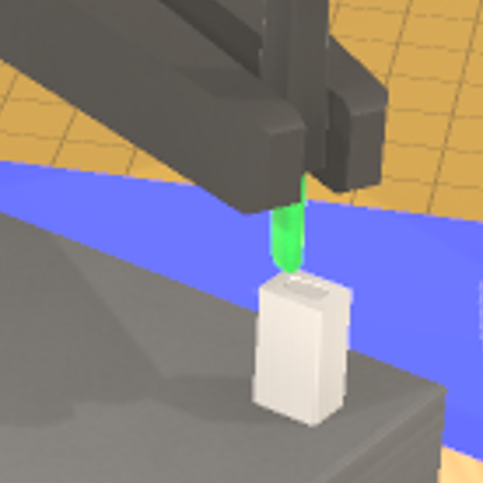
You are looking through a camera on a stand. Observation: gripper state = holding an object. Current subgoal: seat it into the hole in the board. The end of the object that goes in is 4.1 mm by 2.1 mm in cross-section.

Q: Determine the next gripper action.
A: Tilt the object's upper end 2 degrees further from the camera, pivoting on its bottom. Roll it 24 degrees anticlockwise, as seen from its upper end. Move the object 2.0 mm to the right and 2.5 mm nearer to the camera. Then slide it straight in.
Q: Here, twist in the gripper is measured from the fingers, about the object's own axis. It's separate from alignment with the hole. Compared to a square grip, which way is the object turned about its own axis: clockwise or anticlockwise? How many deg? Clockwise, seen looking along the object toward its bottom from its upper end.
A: Hard to tell from this view: somewhere between 28 degrees clockwise and 11 degrees anticlockwise. I'd look again from closer, or from another side.
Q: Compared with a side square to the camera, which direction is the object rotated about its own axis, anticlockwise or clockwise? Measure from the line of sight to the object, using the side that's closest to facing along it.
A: anticlockwise
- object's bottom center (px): (286,265)
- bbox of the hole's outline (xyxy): [284, 279, 327, 298]
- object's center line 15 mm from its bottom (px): (291,130)
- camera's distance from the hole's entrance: 36.3 cm
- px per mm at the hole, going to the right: 10.4
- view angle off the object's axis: 58 degrees
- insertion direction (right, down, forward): [-0.03, 0.85, 0.53]
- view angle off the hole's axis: 60 degrees
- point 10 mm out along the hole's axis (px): (311,198)
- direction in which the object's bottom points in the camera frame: [-0.01, 0.83, 0.56]
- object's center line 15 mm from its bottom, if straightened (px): (295,128)
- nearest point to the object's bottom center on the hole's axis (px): (306,279)
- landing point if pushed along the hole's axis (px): (285,275)
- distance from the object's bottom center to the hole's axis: 3.2 mm
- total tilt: 2 degrees
